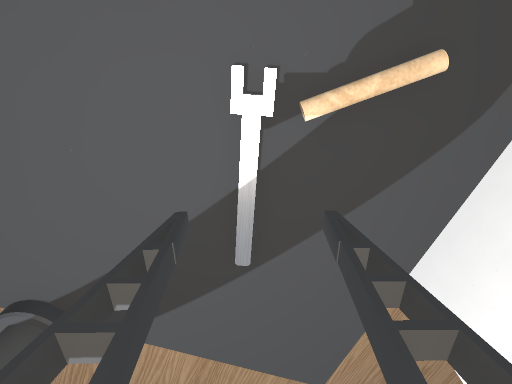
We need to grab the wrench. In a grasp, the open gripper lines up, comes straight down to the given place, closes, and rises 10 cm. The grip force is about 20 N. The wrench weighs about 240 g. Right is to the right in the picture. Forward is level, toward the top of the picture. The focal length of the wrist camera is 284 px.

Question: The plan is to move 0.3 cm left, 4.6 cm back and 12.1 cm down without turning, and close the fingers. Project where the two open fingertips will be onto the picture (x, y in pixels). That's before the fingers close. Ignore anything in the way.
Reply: [218, 198] and [286, 198]

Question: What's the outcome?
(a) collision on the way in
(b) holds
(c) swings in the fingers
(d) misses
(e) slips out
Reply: b
